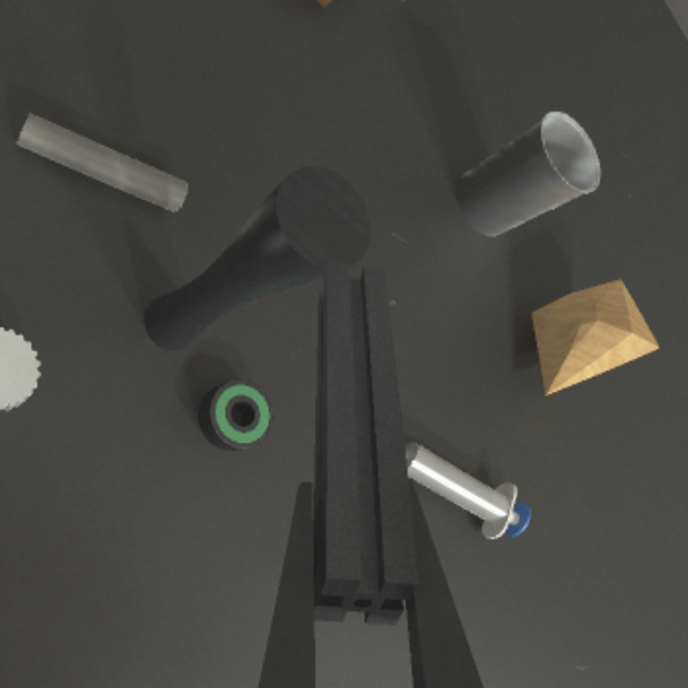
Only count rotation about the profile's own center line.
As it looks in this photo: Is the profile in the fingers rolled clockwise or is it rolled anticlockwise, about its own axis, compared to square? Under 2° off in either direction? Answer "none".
Clockwise
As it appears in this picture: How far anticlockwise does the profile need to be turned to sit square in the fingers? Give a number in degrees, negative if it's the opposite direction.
9
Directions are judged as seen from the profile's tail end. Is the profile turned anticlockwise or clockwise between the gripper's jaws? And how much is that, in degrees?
9° clockwise
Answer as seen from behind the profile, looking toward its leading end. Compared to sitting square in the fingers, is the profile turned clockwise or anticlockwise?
Clockwise
